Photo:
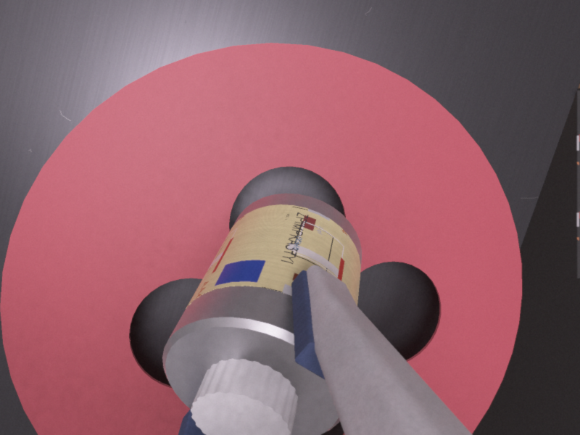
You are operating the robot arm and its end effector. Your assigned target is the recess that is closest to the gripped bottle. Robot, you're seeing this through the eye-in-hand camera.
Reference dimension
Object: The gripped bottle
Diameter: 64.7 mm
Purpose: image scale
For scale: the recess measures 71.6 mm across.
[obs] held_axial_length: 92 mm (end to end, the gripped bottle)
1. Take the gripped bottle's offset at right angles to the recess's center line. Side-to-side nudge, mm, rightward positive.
3.0 mm
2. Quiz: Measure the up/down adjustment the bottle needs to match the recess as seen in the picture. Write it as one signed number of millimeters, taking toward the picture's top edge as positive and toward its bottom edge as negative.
+3.7 mm
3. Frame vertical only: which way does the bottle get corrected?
Toward the top
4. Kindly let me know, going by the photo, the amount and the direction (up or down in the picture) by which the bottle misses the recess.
Down, 3.7 mm
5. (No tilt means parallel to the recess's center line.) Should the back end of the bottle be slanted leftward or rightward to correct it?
It should be slanted rightward.
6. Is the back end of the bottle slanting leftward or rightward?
It slants leftward.
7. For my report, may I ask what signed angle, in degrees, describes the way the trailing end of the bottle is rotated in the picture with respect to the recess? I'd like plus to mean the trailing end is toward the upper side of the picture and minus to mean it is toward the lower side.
-24°
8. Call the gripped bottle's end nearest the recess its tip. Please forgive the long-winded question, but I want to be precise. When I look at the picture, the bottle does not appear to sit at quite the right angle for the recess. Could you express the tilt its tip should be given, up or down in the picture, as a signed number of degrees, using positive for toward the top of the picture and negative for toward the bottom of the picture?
-24°
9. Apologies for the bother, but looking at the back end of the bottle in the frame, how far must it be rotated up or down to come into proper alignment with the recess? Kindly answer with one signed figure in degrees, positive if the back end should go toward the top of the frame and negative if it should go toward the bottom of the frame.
+24°
